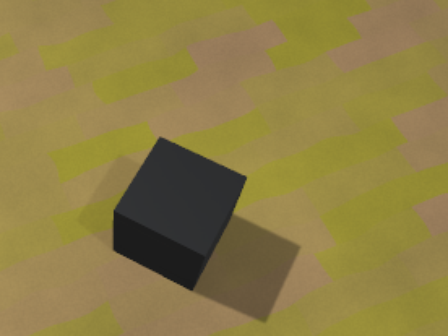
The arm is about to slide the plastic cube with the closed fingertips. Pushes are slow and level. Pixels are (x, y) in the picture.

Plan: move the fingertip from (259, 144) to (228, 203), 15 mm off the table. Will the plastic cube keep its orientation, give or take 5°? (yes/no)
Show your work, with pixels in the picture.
In the picture, it goes mostly down.
The center of mass is at (176, 215).
The push's line passes right of the center of mass.
Pushing down, right of the center of mass, turns it clockwise.
Answer: no
